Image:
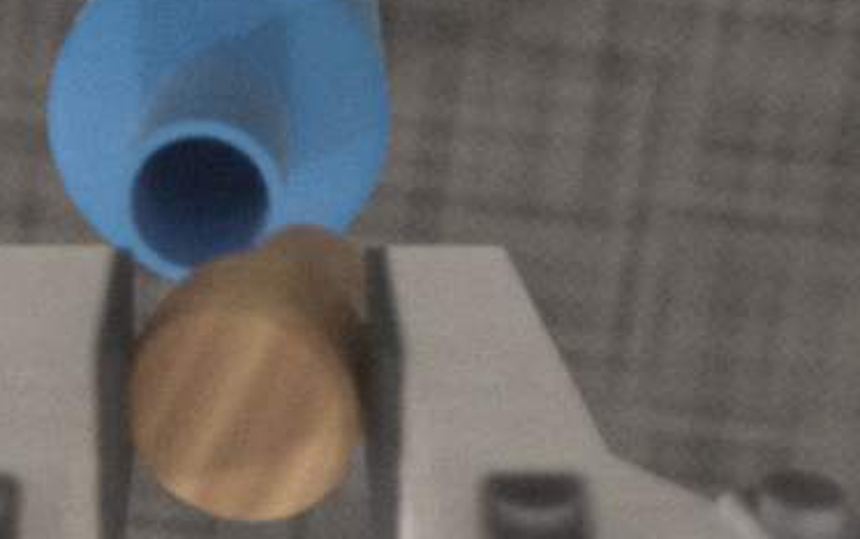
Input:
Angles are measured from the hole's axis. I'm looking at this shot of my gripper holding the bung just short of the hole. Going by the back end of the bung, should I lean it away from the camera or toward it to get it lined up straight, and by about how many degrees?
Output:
Toward the camera, 3.2°
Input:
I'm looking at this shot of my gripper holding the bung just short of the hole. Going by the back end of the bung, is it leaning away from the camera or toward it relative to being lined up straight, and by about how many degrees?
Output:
Away from the camera, 3.2°
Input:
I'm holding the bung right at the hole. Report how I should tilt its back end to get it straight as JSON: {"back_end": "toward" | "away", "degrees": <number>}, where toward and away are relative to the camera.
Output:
{"back_end": "toward", "degrees": 3.2}
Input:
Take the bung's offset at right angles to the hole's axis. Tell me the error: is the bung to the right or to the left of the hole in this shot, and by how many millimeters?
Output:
To the right, 10.8 millimeters
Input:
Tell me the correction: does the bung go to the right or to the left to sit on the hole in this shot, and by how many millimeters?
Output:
To the left, 10.8 millimeters
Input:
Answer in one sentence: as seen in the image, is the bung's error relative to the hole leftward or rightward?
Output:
Its error is rightward.
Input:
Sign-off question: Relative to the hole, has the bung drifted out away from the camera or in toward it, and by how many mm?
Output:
Out away from the camera, 0.8 mm
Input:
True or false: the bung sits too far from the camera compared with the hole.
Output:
True
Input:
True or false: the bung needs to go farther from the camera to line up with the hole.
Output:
False
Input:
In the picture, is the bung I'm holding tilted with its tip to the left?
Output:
No
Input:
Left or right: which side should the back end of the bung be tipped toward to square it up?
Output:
Right
